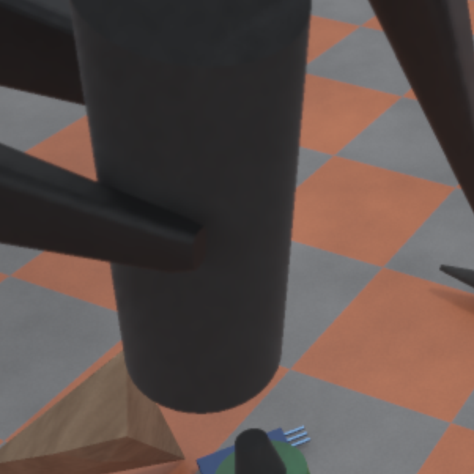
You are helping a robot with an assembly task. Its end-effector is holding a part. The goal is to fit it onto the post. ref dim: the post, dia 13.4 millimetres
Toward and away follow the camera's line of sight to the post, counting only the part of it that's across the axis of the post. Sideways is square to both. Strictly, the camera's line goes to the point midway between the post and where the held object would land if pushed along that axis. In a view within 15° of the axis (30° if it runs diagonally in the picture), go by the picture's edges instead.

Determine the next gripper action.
Swing the part's back end 7° to the left and 18° away from the viewer, pivoting on its leading end. Shift the part 2 mm to the right and 2 mm toward the viewer. Then slide it straight on.
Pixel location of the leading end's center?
(205, 350)
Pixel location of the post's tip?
(251, 439)
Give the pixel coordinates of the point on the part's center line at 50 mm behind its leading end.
(195, 17)
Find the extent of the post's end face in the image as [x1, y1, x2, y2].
[234, 428, 267, 451]
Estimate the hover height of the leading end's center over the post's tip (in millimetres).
15 mm
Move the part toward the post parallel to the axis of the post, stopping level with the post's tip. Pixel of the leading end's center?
(229, 432)
